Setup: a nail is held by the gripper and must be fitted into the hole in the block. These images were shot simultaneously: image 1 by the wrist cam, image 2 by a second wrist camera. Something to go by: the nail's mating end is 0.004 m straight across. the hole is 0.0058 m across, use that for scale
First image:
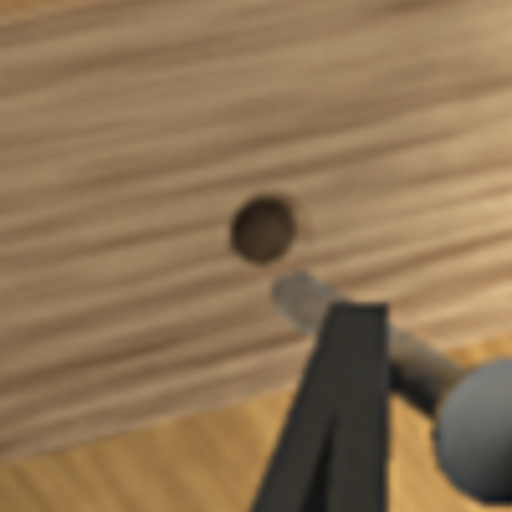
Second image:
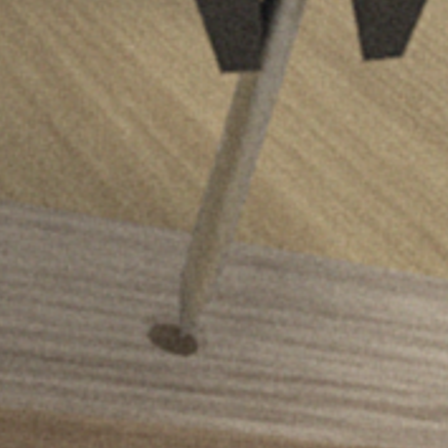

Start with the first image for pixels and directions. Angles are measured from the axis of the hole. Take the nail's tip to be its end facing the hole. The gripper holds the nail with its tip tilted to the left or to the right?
The tip is tilted to the right.
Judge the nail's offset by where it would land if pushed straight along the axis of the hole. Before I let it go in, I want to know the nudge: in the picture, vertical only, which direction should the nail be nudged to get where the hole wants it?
Up
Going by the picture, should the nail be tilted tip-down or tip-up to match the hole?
tip-up
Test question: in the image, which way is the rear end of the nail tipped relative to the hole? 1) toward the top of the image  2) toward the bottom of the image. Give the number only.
1
